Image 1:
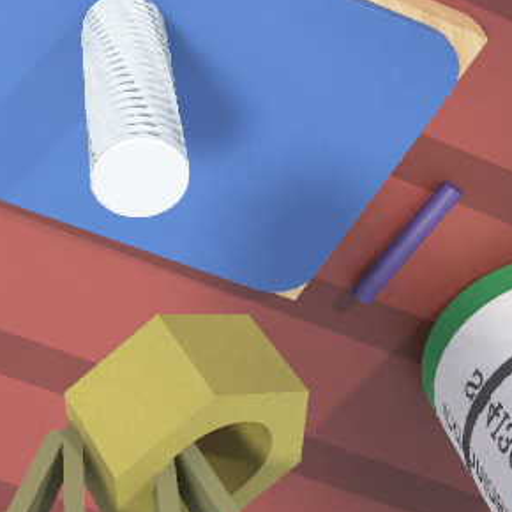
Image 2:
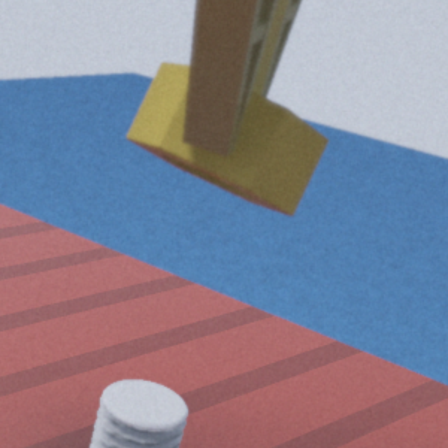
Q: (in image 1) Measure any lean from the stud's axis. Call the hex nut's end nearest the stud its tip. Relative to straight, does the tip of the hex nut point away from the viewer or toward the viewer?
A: toward
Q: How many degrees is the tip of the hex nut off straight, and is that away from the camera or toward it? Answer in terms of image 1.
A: 10°, toward the camera
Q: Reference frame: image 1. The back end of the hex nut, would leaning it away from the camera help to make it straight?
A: No
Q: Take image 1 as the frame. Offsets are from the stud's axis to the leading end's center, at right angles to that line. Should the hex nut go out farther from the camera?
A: No
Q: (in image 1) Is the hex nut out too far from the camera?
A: Yes
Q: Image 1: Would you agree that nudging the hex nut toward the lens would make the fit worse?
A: No
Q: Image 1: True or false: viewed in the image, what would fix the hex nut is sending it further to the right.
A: True
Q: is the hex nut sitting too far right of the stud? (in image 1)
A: no
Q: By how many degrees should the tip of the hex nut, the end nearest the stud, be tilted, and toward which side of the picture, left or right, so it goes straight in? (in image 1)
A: 24° to the right
